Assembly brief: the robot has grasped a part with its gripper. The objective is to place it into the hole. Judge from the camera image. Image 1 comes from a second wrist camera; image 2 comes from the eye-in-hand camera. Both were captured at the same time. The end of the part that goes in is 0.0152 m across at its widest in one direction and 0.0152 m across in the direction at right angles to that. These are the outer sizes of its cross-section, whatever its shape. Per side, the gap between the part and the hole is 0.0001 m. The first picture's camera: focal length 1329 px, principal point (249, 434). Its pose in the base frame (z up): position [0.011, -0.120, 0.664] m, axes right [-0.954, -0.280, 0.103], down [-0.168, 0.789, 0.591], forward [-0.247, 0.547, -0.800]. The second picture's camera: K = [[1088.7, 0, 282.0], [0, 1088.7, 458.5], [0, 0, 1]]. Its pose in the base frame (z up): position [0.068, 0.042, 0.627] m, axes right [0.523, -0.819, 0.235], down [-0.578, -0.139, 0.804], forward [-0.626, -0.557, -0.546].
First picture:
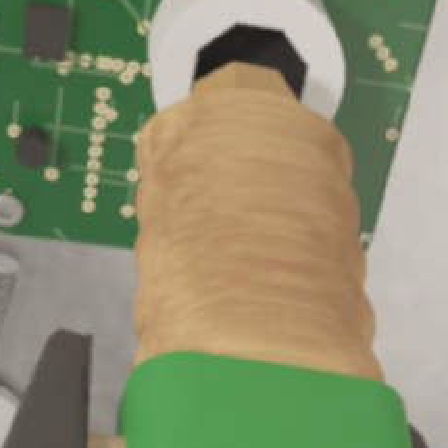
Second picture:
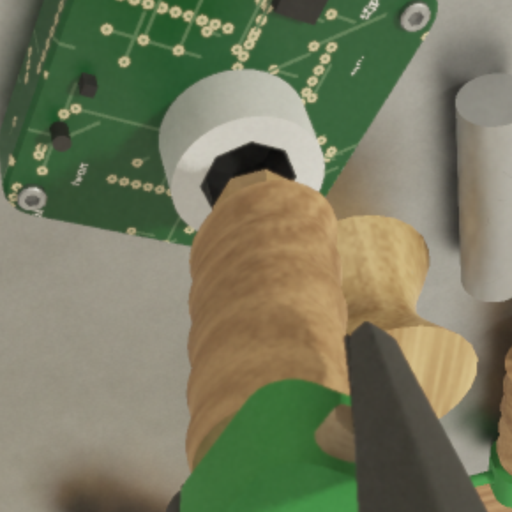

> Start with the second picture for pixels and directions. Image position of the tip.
(260, 208)

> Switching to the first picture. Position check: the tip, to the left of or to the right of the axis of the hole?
left

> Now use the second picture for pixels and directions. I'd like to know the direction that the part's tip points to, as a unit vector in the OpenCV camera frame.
[-0.04, -0.75, 0.65]

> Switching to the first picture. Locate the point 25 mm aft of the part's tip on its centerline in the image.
(249, 226)

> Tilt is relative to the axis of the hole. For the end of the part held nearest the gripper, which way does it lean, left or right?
left

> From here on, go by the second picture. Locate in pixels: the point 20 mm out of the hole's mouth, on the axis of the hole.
(274, 260)

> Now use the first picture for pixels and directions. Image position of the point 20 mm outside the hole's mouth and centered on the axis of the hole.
(264, 137)

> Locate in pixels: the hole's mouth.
(248, 80)

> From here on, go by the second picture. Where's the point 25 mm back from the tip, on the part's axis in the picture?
(265, 304)

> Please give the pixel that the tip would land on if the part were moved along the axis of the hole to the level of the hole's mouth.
(248, 172)

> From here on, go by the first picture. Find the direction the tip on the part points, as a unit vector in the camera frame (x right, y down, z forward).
[-0.04, -0.75, 0.65]

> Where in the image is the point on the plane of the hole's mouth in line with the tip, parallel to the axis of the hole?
(235, 84)

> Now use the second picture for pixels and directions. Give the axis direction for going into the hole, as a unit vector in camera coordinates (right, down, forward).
[-0.24, -0.80, 0.55]

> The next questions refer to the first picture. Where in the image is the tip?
(241, 109)

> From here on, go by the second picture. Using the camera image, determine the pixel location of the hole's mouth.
(248, 181)

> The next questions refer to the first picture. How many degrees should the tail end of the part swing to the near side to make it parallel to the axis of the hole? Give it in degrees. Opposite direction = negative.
11

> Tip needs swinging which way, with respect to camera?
Away from the camera.

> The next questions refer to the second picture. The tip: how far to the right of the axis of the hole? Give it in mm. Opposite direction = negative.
0.5

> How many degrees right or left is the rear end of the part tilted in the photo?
9° left.
